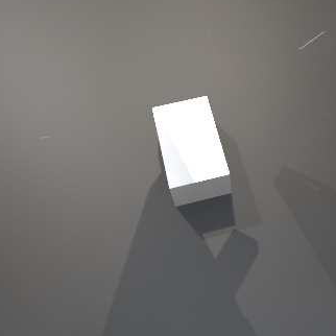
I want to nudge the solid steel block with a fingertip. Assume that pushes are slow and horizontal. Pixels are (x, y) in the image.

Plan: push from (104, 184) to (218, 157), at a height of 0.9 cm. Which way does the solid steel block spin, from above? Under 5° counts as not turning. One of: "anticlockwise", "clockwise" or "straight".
anticlockwise
